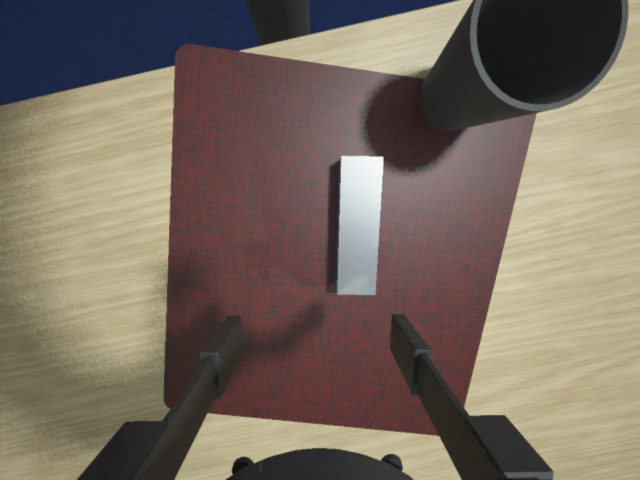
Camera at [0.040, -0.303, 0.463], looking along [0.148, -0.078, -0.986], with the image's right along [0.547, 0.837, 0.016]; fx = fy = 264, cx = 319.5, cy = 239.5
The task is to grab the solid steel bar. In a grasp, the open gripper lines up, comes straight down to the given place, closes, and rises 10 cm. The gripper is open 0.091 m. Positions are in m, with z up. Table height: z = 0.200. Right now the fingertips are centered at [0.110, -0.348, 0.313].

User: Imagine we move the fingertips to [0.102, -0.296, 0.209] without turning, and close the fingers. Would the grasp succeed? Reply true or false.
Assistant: true

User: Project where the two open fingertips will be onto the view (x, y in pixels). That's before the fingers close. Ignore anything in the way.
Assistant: [309, 245] and [402, 244]

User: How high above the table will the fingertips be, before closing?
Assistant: 0.009 m

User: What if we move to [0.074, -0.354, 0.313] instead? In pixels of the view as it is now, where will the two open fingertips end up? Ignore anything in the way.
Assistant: [198, 292] and [351, 290]

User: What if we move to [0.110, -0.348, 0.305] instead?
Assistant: [245, 327] and [387, 326]

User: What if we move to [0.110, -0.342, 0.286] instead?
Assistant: [259, 310] and [386, 308]

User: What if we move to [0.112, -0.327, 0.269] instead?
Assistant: [282, 292] and [399, 291]

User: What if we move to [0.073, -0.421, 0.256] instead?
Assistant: [162, 309] and [273, 308]

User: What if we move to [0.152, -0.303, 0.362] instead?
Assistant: [351, 412] and [555, 408]

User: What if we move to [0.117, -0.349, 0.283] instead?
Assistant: [257, 320] and [382, 319]

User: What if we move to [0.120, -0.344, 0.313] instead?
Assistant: [256, 343] and [403, 341]
